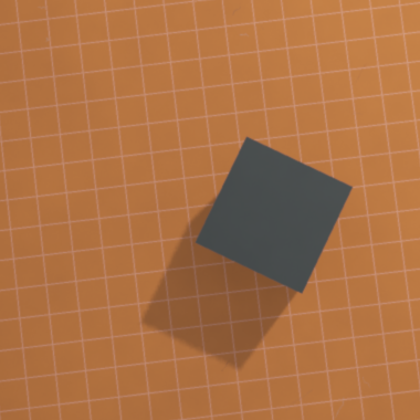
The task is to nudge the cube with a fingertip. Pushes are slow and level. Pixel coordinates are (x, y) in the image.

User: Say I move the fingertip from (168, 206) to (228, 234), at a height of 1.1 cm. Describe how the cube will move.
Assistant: It slides, and turns counterclockwise by about 25° (seen from above).
